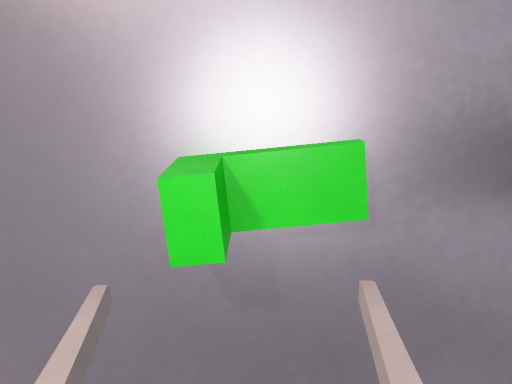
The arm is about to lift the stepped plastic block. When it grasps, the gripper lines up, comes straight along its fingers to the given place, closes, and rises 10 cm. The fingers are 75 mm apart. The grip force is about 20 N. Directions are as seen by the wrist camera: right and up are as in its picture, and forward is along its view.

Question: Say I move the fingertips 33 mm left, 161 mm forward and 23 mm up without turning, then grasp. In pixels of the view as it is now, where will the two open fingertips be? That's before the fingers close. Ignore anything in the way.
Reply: (135, 204) and (253, 201)

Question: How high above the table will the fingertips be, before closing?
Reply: 37 mm

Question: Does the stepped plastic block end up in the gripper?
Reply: Yes.

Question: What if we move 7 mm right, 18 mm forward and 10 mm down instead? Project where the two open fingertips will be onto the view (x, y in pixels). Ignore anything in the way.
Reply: (147, 311) and (367, 308)

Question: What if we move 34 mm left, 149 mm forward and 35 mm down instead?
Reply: (127, 299) and (250, 297)

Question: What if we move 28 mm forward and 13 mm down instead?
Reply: (134, 313) and (342, 309)

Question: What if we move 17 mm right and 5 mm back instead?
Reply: (162, 296) and (419, 292)
